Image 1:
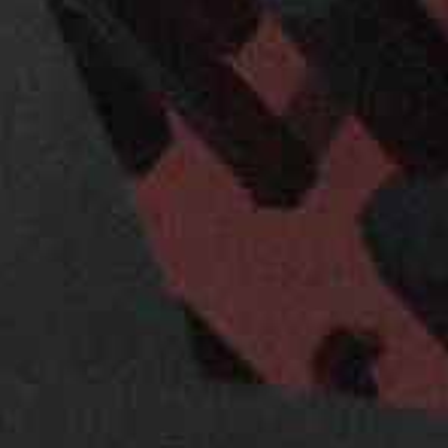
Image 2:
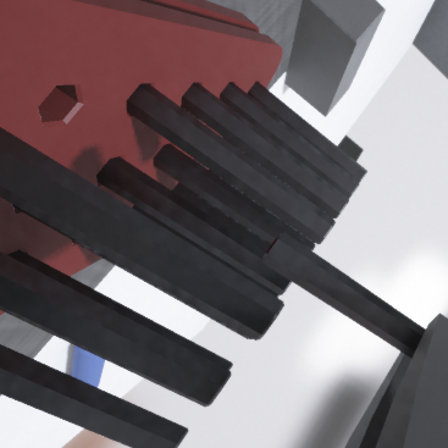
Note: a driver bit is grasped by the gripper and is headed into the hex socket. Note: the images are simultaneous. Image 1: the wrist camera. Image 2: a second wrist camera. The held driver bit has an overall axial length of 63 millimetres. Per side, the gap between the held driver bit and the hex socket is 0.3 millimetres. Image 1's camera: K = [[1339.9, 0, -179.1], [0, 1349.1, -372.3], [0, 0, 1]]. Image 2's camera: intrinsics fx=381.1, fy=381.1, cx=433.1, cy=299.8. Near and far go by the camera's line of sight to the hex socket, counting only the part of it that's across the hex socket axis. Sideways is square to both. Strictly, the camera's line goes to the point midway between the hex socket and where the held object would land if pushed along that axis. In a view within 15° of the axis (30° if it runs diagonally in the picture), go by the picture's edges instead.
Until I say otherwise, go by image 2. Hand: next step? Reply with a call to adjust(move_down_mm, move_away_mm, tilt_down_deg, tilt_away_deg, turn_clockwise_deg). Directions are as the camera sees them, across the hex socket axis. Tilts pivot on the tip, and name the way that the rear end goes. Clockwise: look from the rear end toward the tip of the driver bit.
adjust(-0.2, -0.2, 0, 0, 0)
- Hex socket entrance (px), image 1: (349, 362)
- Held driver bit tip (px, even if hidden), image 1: (136, 141)
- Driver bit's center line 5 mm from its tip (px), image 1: (108, 112)
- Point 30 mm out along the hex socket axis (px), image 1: (208, 218)
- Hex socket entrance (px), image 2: (62, 105)
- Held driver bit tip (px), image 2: (271, 245)
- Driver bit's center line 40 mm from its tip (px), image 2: (409, 337)
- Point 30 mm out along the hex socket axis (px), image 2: (214, 207)
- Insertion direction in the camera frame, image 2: [-0.76, -0.55, -0.34]
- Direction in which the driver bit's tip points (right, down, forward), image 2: [-0.76, -0.55, -0.34]
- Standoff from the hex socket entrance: 0.044 m
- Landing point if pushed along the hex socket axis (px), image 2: (61, 106)
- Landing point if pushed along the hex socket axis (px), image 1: (351, 361)
